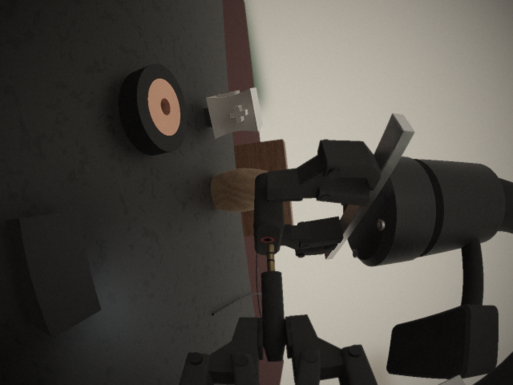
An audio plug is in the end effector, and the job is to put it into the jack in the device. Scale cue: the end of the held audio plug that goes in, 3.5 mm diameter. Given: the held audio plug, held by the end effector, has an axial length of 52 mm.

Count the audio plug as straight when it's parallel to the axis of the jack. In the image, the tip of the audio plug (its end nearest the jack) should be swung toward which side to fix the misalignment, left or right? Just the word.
right

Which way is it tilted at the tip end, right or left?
left

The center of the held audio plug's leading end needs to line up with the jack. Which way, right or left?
left

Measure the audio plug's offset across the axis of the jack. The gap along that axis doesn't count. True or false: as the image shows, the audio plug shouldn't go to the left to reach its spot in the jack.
False

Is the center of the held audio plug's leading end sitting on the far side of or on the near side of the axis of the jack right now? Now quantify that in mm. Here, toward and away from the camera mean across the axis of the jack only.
1 mm to the far side
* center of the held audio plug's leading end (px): (270,244)
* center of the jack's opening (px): (267,239)
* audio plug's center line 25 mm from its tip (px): (272,298)
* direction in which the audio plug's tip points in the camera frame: [-0.03, -0.82, 0.57]
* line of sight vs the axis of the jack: 66°
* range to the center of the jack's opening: 10.9 cm
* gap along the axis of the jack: 2 mm
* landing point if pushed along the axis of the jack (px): (270,240)
